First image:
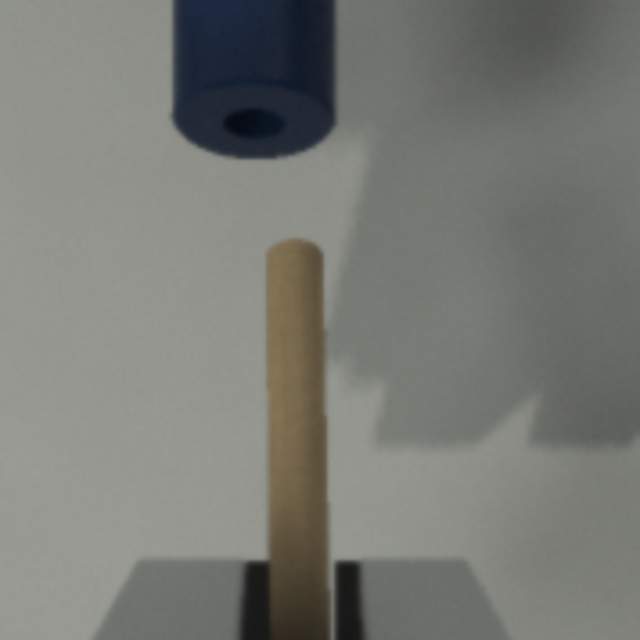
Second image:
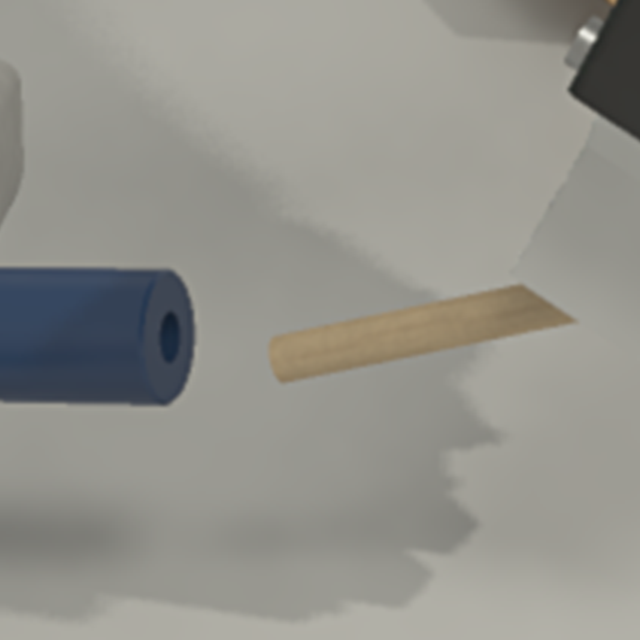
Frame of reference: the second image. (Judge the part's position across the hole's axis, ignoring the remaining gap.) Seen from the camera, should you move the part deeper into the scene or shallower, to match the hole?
Shallower

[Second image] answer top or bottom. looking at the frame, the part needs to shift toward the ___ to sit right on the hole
top

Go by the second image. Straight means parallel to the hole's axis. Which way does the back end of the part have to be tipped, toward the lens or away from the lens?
Away from the lens

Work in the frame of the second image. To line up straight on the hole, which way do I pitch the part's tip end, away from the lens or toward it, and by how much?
Toward the lens, 2.9°

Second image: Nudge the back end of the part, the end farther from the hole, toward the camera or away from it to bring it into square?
Away from it

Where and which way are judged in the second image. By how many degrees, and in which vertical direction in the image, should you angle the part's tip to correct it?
11.8° up

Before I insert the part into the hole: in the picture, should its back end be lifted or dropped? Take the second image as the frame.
Dropped
